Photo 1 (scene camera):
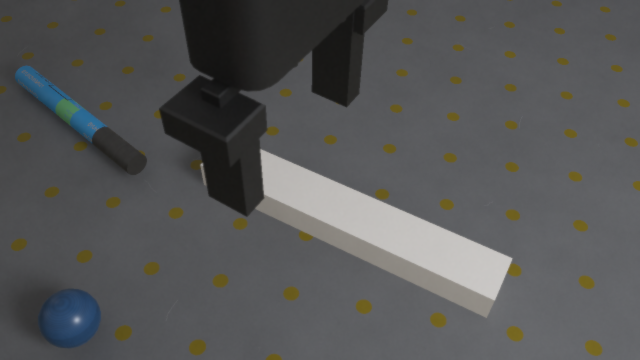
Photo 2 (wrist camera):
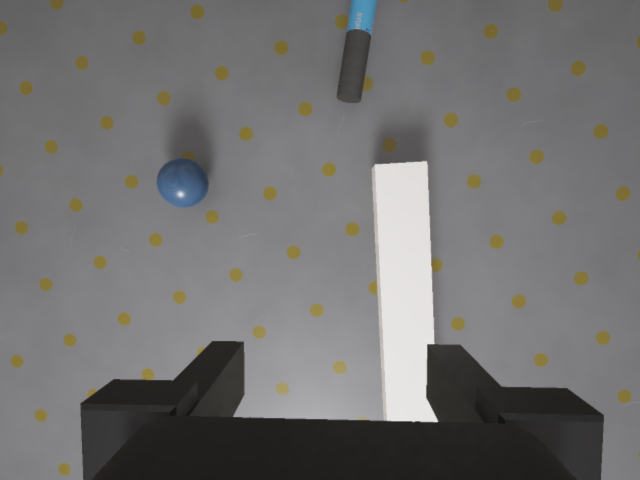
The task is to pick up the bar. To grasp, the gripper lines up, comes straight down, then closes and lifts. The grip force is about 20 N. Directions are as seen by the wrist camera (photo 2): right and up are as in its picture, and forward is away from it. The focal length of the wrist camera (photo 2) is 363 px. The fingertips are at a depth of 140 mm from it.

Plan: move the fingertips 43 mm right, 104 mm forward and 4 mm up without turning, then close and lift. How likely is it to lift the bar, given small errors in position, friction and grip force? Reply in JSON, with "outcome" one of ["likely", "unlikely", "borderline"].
{"outcome": "likely"}
